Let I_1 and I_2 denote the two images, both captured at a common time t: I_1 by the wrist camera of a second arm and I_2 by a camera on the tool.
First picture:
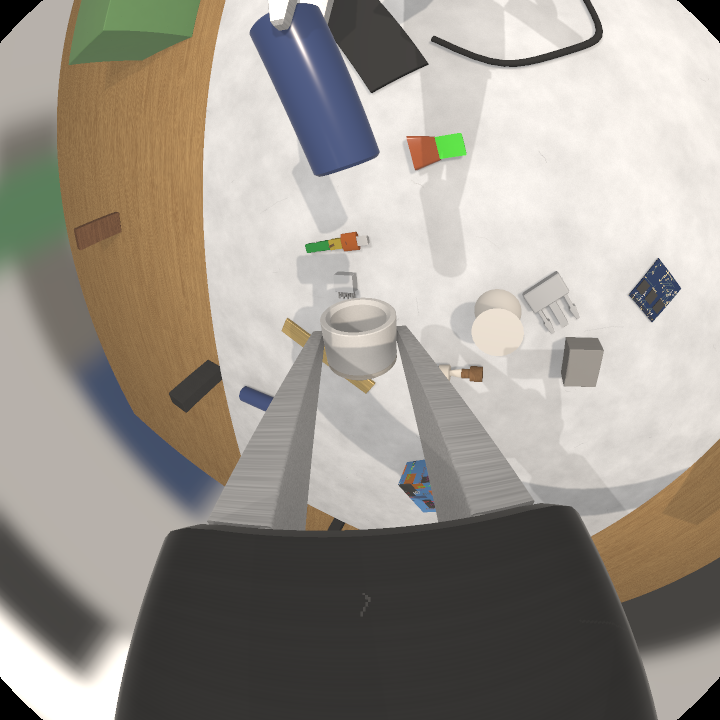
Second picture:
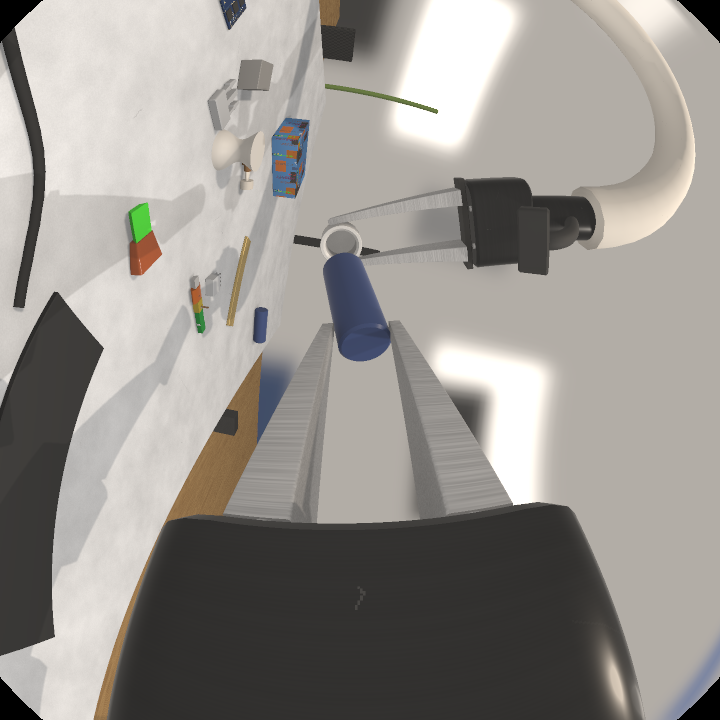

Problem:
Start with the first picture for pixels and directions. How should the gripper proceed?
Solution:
Swing the held item's tail end 15° right and 4° away from the camera, pivoting on its tip. Shift the held item 2.0 mm left. Then slide it straight in.
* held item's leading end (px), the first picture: [347, 165]
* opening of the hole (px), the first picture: [357, 314]
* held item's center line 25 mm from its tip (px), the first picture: [325, 111]
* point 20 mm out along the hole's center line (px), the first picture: [354, 277]
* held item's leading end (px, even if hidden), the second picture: [342, 269]
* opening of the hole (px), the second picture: [341, 245]
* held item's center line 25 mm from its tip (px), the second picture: [349, 290]
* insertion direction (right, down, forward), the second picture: [-0.07, -0.60, 0.80]
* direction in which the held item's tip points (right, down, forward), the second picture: [-0.20, -0.75, 0.62]
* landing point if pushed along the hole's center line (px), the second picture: [341, 243]
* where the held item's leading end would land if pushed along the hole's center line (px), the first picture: [361, 314]
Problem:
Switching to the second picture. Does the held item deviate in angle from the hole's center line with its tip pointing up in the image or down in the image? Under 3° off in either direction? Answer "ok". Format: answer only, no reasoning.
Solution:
up
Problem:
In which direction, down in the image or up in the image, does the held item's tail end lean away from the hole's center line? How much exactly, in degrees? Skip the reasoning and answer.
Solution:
13° down
